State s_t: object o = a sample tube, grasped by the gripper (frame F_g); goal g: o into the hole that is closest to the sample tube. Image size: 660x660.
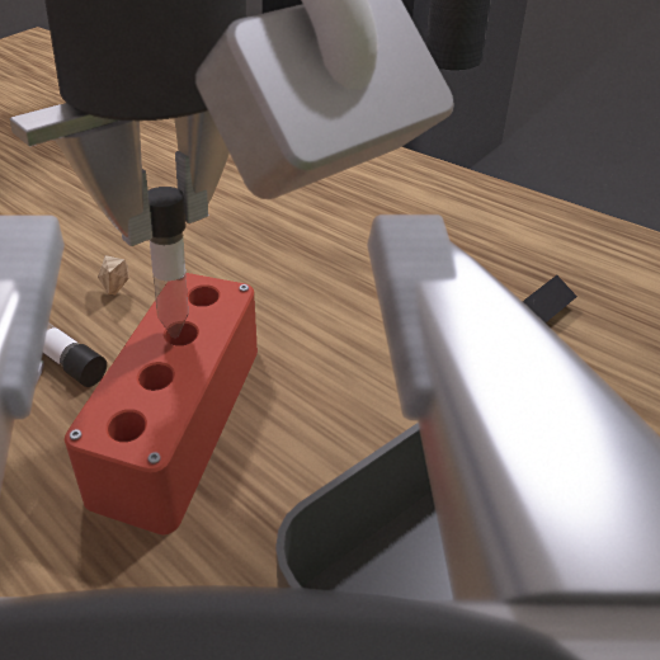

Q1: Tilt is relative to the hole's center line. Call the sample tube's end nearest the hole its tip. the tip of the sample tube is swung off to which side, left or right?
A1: left
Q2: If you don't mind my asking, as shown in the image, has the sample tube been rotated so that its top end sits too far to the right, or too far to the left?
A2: Its top end sits 3° too far to the right.
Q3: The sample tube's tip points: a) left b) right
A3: a
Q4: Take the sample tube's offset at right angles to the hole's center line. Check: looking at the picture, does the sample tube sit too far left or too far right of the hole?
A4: Too far left
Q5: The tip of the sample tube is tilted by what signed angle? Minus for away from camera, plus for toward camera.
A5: +3°
